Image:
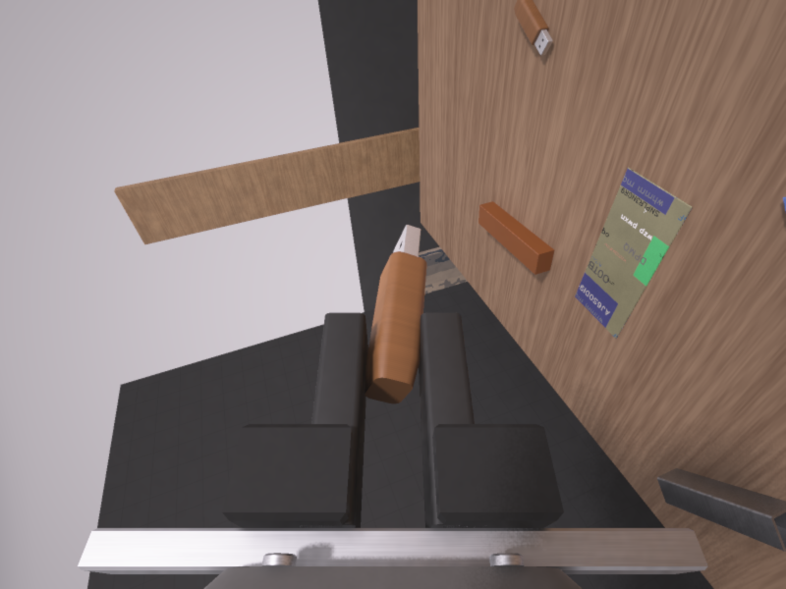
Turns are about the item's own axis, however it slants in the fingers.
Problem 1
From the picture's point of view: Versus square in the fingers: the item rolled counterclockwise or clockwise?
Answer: Clockwise
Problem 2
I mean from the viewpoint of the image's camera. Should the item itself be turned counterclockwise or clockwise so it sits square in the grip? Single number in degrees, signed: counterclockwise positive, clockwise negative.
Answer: 18
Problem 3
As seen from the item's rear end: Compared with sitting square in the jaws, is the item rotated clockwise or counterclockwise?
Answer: Clockwise
